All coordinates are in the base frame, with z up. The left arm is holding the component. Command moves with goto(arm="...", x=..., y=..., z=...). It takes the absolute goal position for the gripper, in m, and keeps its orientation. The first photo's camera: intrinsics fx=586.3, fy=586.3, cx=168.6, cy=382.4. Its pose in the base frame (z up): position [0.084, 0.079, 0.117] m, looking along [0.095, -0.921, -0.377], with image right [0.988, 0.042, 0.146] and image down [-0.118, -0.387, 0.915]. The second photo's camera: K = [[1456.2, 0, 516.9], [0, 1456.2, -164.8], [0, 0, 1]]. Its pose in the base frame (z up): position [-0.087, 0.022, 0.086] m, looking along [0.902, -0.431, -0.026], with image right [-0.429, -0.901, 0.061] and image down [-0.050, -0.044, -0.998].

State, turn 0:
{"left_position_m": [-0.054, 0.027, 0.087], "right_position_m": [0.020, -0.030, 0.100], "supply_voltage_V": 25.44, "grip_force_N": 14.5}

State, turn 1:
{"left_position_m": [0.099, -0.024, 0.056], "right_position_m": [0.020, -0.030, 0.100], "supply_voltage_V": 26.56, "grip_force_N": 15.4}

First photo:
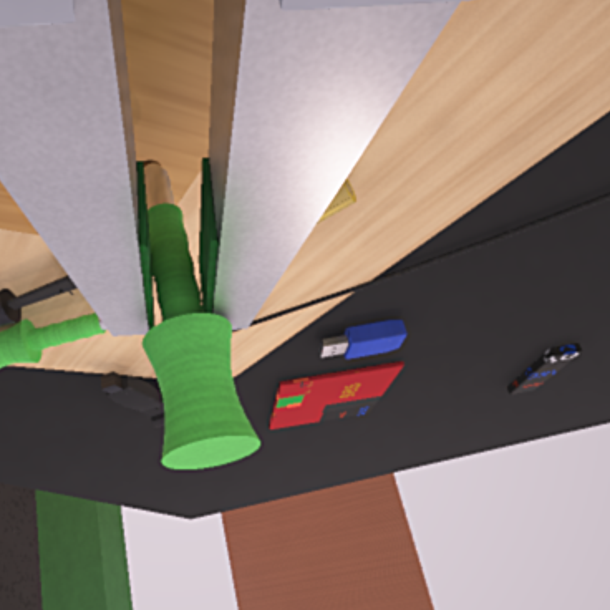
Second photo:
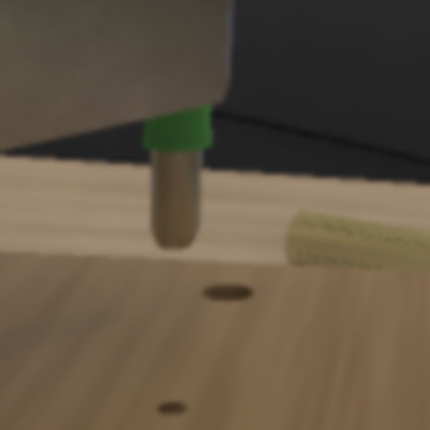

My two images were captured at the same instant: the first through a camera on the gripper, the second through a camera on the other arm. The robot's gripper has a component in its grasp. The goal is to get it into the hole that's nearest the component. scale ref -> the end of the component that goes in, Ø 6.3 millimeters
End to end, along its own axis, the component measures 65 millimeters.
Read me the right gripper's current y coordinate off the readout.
-0.030
